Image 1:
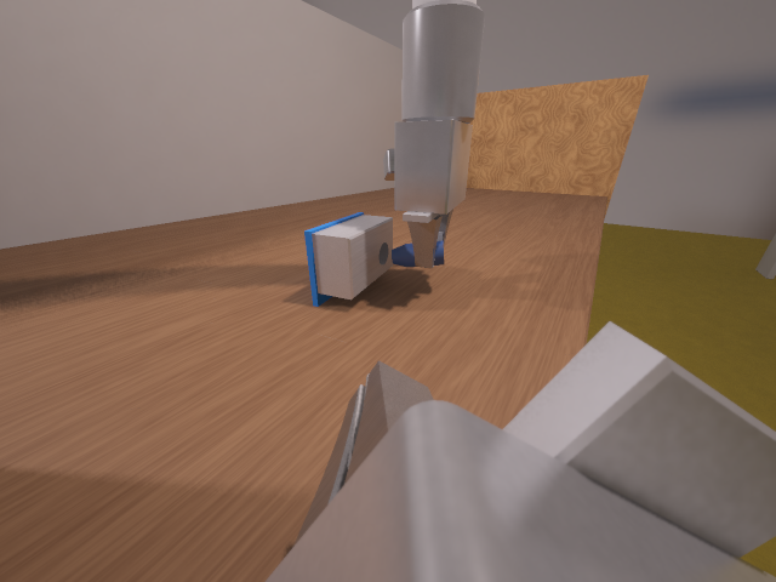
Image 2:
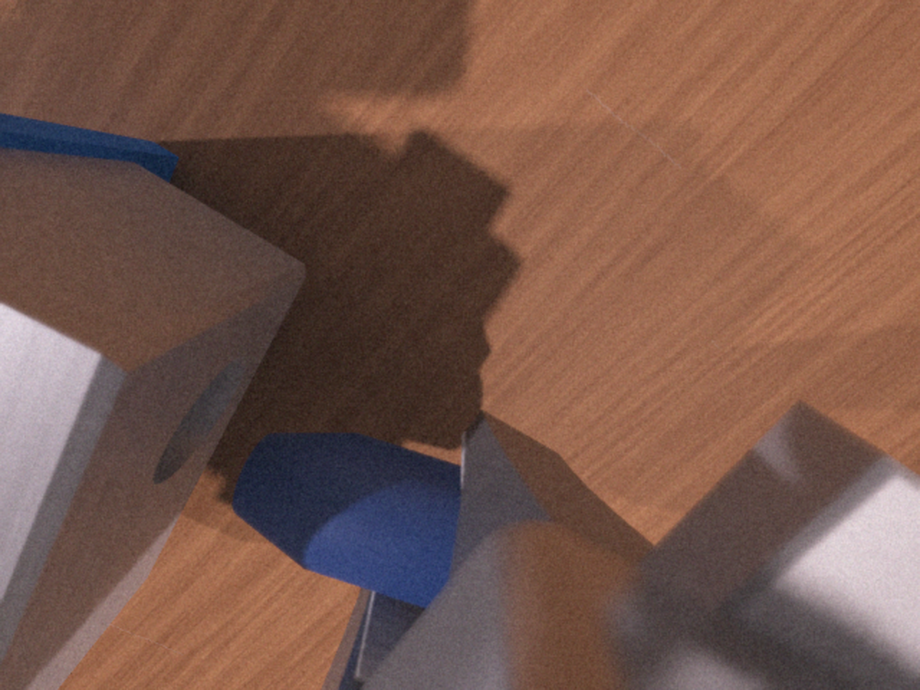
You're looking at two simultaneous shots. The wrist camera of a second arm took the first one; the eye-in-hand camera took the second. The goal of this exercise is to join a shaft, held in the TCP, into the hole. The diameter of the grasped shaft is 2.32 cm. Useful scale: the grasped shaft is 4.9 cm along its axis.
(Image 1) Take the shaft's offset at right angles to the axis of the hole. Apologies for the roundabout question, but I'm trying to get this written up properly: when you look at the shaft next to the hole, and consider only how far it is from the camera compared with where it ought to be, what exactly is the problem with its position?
It's too close to the camera

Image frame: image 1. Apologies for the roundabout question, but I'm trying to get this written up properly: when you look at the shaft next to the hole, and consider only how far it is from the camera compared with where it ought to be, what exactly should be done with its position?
Move it farther from the camera

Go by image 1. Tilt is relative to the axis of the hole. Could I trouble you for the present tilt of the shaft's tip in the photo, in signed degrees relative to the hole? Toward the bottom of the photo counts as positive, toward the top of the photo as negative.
+12°

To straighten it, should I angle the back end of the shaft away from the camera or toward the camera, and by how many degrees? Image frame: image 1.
Toward the camera, 13 degrees
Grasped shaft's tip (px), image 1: (392, 256)
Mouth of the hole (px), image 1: (383, 254)
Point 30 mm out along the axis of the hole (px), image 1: (411, 257)
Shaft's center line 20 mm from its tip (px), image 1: (412, 255)
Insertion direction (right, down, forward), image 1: [-0.92, -0.17, 0.36]
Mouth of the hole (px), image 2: (204, 417)
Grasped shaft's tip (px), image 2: (256, 473)
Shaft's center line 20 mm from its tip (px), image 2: (366, 508)
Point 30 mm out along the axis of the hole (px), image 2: (364, 498)
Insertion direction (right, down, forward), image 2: [-0.84, -0.50, -0.18]
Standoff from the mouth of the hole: 11.8 mm
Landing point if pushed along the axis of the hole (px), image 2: (191, 441)
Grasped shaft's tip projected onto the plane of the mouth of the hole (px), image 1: (381, 255)
